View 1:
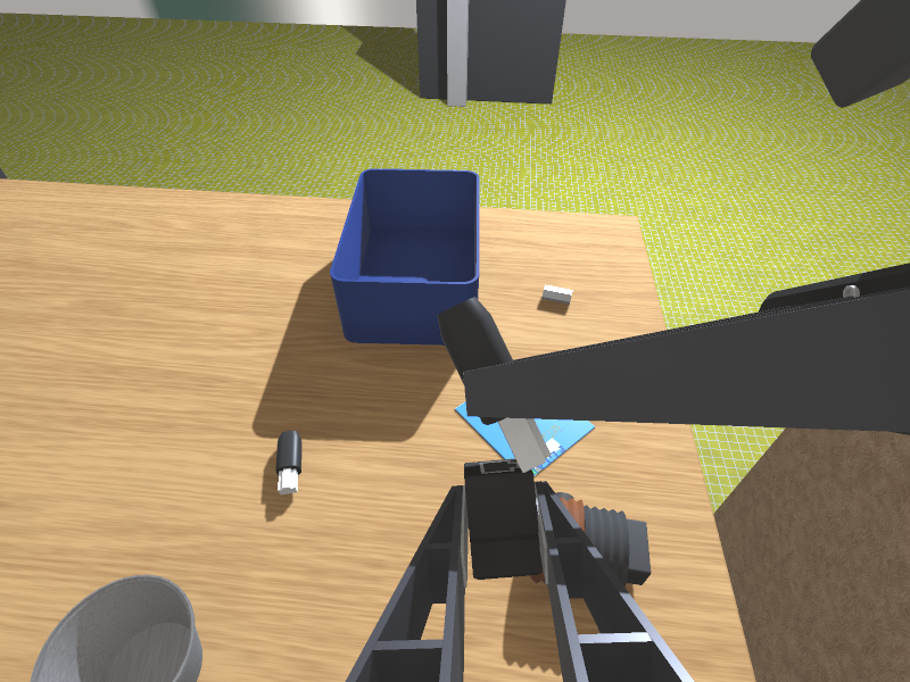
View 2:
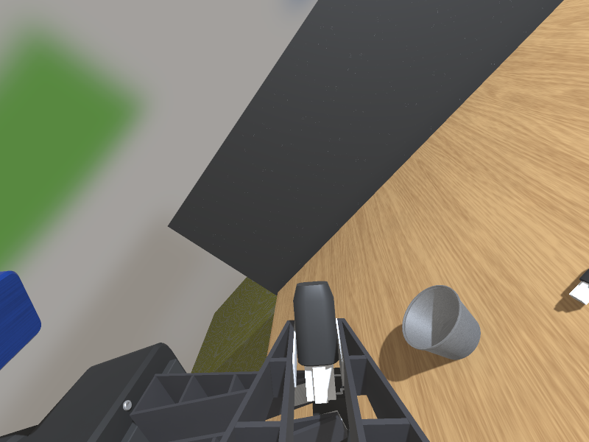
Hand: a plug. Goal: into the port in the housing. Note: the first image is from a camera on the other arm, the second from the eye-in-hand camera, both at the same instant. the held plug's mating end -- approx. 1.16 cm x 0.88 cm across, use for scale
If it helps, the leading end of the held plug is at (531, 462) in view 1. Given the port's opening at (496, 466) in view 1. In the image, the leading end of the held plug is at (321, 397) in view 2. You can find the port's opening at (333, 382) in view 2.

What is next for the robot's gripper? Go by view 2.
Tilt the plug's back end 2 degrees right and 21 degrees toward the camera, pivoting on its leading end. Move the plug 5 mm right and 9 mm away from the camera. Then guide it straight in.
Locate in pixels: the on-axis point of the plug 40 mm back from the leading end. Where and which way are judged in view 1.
(466, 327)
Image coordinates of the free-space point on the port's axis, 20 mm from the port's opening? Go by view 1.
(489, 394)
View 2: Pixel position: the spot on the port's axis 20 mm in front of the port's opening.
(331, 343)
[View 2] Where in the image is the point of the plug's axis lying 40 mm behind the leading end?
(313, 298)
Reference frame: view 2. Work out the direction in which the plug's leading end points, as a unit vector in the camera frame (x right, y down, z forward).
[0.08, 1.00, -0.05]
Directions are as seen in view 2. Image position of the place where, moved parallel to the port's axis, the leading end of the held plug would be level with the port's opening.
(321, 399)
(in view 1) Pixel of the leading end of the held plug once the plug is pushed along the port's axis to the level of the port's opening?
(531, 468)
